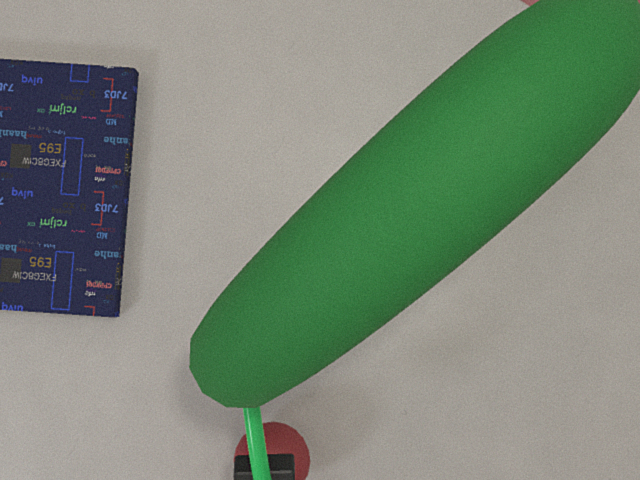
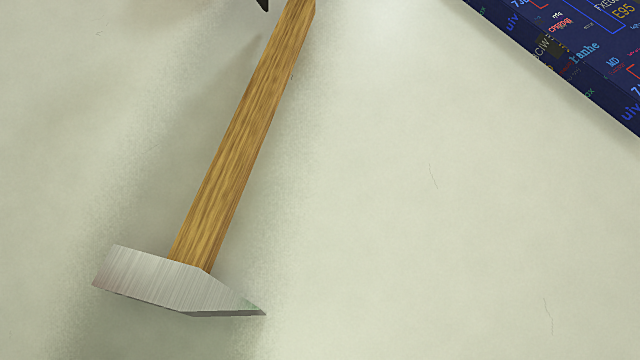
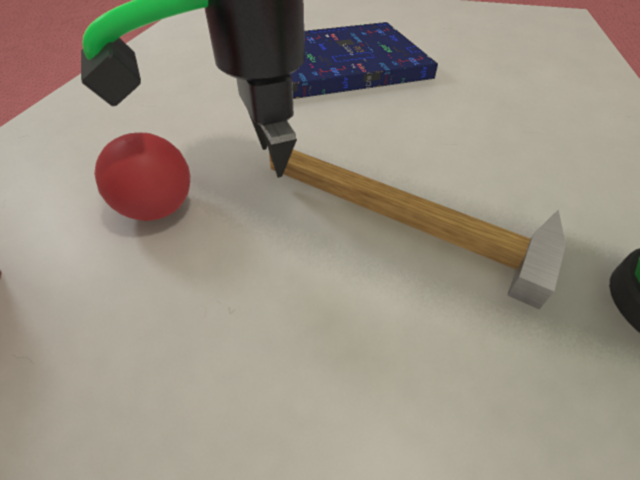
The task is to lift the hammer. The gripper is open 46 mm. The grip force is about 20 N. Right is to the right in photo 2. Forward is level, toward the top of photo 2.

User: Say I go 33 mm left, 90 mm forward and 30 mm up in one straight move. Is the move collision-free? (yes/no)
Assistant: no
